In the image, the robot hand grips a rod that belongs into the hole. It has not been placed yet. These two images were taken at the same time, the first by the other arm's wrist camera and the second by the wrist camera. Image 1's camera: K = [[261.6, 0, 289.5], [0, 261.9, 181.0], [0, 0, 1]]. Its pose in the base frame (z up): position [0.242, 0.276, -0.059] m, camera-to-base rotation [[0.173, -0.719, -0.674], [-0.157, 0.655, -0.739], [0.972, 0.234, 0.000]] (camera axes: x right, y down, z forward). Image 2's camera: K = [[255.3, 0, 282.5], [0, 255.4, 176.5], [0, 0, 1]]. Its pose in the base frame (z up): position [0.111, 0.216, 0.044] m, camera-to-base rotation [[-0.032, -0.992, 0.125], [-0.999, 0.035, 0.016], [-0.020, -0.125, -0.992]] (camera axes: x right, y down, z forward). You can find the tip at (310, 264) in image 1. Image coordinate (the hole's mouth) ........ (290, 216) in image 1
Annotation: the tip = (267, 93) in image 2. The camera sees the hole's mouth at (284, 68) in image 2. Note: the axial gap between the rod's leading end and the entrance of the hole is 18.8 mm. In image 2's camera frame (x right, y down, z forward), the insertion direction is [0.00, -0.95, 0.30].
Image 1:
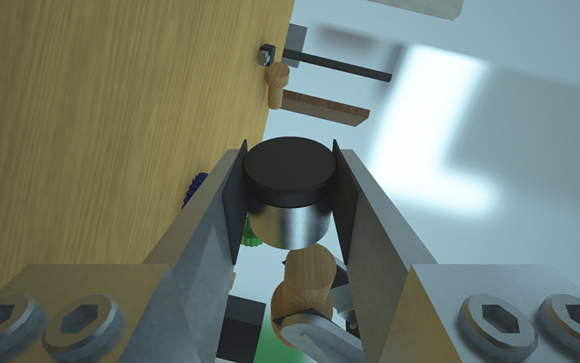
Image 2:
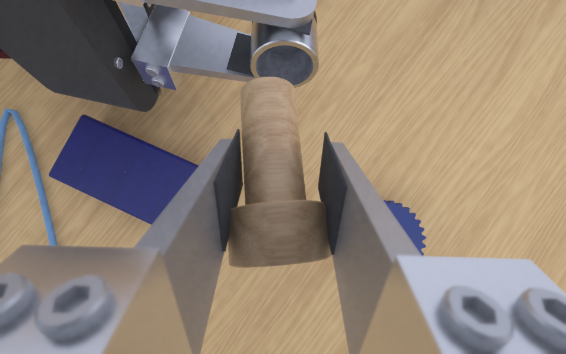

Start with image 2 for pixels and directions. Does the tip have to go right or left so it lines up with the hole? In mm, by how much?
6.4 mm right

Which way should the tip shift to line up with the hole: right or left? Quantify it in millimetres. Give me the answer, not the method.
6.4 mm right

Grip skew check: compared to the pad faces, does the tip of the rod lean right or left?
left

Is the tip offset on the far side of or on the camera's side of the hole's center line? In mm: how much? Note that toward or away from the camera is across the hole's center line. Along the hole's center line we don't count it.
8.7 mm to the camera's side

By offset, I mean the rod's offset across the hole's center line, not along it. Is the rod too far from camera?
No

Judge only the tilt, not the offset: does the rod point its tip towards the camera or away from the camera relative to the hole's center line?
towards
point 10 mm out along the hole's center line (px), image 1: (290, 234)
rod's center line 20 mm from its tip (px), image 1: (306, 286)
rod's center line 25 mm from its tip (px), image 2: (272, 159)
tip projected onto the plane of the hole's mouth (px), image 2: (268, 51)
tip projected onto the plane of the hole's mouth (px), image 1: (313, 233)

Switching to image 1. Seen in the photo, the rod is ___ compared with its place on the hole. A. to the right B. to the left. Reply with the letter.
A

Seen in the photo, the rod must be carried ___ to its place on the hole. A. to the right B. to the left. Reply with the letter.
B

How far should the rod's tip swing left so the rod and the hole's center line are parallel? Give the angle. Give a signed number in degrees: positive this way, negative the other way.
3

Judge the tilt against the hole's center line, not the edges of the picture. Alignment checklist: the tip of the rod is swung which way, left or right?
right
